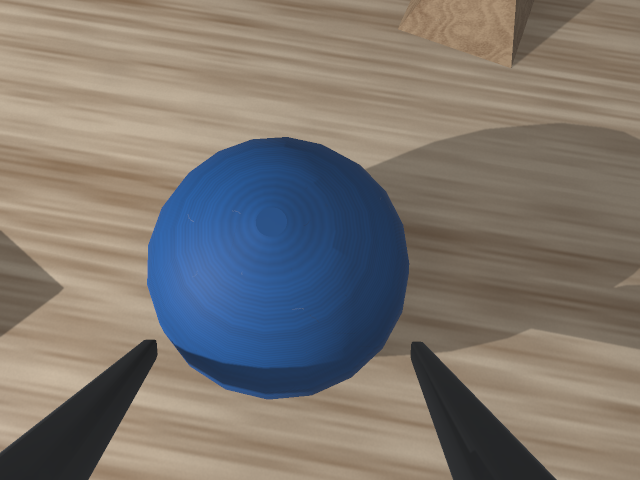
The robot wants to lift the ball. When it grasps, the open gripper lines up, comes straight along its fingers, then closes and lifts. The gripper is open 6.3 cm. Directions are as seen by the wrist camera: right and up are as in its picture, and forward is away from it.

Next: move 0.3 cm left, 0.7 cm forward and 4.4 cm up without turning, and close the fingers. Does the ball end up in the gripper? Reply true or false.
false
